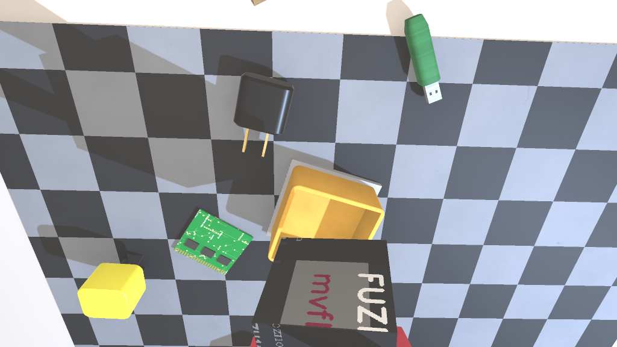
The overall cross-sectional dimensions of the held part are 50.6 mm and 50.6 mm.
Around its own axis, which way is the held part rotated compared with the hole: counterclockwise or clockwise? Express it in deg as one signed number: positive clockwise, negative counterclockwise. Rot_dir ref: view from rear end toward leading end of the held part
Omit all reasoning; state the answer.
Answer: -23
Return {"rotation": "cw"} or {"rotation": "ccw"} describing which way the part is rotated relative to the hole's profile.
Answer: {"rotation": "ccw"}
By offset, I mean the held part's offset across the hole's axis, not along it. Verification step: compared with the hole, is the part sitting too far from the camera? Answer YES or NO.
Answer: NO
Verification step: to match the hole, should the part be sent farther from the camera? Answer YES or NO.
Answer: YES
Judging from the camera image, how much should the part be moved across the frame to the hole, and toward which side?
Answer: 3 mm toward the left
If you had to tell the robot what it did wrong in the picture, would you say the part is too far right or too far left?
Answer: I'd say it's too far right.
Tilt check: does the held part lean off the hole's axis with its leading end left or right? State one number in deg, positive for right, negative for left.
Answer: +9
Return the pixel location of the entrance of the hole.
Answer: [324, 236]
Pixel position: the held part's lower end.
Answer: [335, 278]
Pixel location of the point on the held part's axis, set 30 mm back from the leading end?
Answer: [330, 328]
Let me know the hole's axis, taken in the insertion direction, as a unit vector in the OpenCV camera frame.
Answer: [-0.02, -0.43, 0.90]
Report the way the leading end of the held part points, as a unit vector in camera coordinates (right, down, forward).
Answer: [0.14, -0.43, 0.89]
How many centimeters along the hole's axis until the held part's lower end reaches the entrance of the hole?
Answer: 4.3 cm
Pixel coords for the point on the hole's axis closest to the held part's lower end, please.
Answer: [329, 286]
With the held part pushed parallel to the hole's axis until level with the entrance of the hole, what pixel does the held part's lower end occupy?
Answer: [328, 229]
